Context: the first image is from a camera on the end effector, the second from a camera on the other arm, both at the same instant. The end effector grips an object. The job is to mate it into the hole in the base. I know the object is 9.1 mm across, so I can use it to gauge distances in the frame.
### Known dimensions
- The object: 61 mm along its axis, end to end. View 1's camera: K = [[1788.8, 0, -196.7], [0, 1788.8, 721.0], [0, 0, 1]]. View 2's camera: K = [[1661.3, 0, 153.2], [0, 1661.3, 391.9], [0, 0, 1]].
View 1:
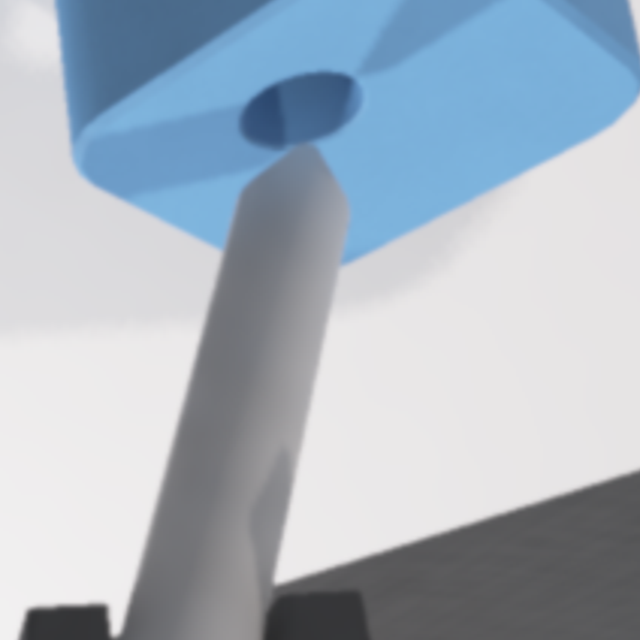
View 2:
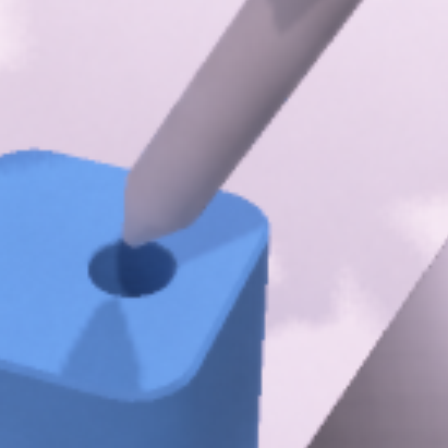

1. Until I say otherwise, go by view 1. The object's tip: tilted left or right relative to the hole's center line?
Right
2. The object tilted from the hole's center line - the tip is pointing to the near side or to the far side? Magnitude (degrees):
25° to the far side
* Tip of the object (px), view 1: (306,154)
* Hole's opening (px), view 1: (302,112)
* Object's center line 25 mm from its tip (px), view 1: (259,348)
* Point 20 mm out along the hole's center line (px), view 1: (336,323)
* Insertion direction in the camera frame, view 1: [-0.05, -0.95, 0.30]
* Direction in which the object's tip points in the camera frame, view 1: [0.30, -0.77, 0.57]
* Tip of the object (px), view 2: (131,238)
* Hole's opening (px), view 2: (131,267)
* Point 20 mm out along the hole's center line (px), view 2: (129,123)
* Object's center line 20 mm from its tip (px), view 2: (211,128)
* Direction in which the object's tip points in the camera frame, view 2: [-0.43, 0.51, 0.75]
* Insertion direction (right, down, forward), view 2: [0.00, 0.72, 0.69]
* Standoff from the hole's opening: 4.0 mm
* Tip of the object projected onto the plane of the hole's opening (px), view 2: (132,265)
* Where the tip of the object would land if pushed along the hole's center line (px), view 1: (299,114)
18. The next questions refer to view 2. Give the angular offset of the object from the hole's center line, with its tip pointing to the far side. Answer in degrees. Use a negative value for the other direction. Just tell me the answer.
+12
